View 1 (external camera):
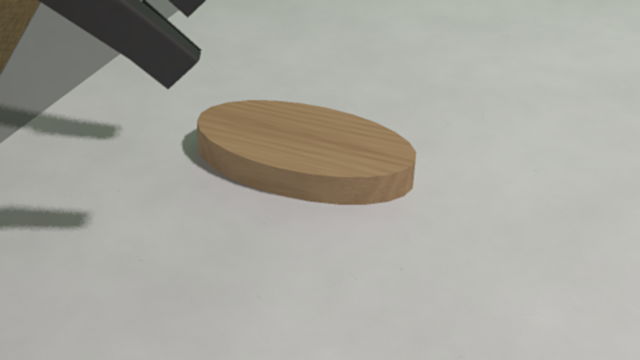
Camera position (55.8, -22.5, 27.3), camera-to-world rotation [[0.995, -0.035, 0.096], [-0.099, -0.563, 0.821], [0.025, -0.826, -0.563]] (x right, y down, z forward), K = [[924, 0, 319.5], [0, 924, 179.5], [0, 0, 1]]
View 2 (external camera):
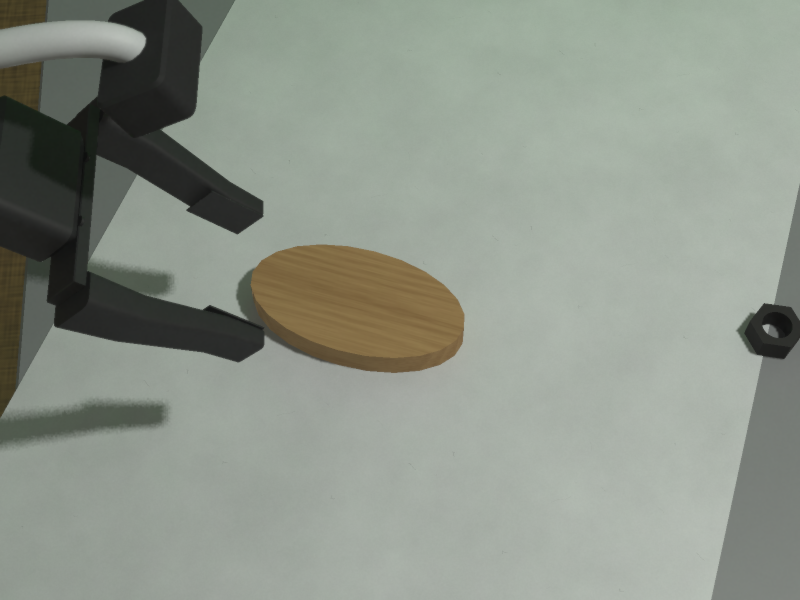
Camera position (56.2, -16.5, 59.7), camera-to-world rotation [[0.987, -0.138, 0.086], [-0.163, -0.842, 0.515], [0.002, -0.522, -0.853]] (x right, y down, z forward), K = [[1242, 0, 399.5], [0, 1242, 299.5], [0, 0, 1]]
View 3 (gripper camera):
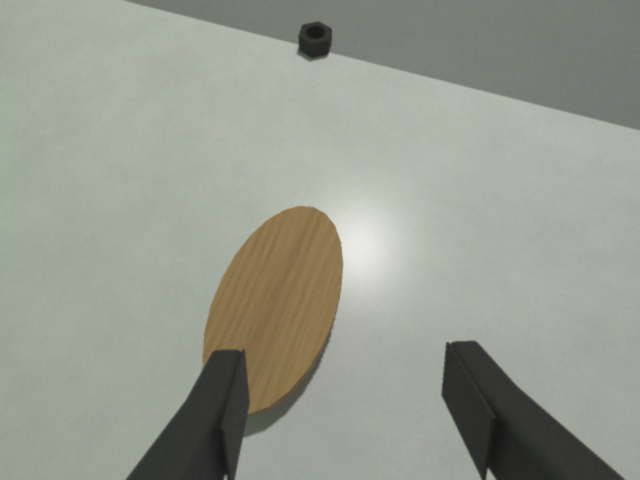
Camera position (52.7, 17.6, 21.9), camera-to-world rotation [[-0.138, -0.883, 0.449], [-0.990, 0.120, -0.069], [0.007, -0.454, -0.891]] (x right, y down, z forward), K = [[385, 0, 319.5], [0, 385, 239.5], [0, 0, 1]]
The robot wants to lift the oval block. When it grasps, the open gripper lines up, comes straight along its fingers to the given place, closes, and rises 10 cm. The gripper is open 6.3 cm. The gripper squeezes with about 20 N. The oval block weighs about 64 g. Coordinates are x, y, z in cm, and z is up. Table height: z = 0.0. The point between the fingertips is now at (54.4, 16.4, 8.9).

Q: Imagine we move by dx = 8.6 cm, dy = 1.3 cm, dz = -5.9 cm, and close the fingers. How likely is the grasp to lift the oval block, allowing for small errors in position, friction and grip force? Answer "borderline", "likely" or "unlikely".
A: unlikely
